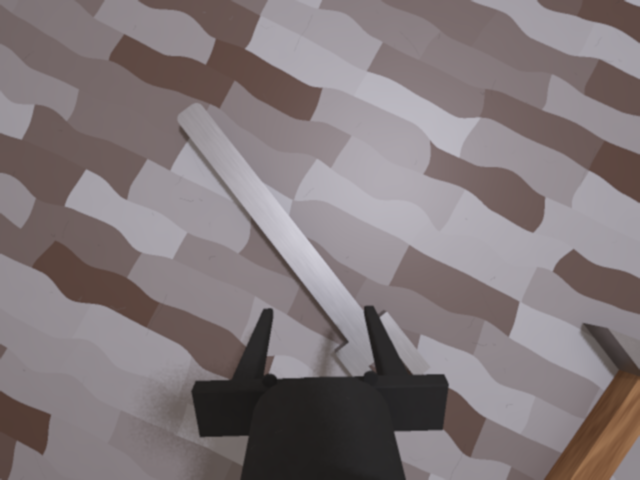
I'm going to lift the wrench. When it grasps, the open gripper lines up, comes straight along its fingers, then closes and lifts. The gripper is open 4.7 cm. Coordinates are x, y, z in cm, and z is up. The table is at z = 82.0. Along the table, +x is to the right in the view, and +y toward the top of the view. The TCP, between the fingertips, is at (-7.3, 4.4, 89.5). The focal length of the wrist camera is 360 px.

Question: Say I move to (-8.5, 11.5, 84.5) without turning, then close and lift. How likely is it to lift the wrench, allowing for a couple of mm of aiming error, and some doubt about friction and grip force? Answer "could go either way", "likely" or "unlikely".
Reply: unlikely

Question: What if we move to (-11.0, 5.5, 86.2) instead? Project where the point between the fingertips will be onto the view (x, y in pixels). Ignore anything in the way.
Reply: (258, 286)

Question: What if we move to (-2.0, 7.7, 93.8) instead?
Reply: (448, 241)

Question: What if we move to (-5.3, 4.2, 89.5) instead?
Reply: (357, 315)

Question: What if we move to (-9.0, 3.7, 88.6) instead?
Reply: (288, 322)
